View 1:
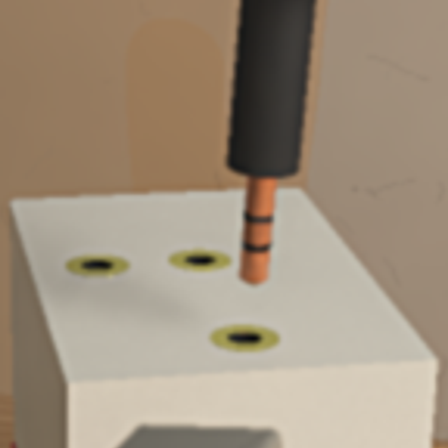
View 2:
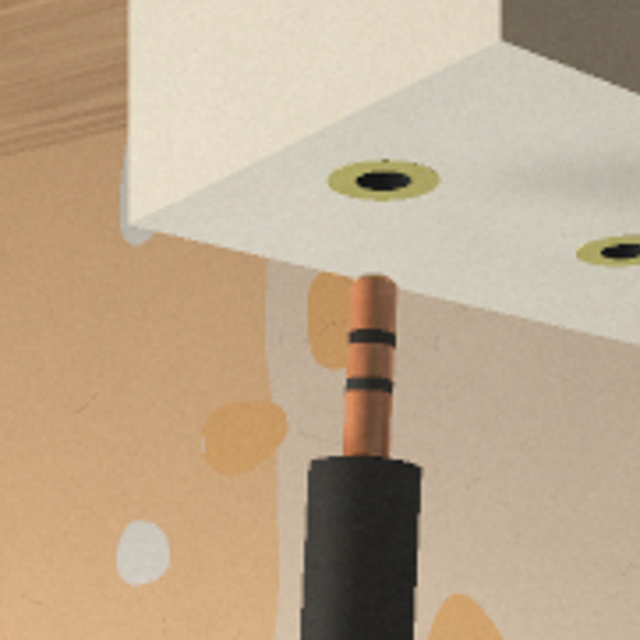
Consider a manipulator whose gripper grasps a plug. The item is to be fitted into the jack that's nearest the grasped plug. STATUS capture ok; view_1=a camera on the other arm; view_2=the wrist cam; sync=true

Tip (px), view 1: [253, 281]
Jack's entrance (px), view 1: [244, 338]
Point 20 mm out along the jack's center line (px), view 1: [251, 175]
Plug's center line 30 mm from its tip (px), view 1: [275, 30]
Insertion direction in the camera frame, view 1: [-0.08, 0.90, 0.43]
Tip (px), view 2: [374, 278]
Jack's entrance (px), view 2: [383, 180]
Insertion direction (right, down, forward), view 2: [0.00, -1.00, 0.03]
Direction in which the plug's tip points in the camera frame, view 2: [0.05, -1.00, 0.03]
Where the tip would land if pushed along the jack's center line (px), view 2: [374, 182]
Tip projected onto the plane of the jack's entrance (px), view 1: [250, 339]
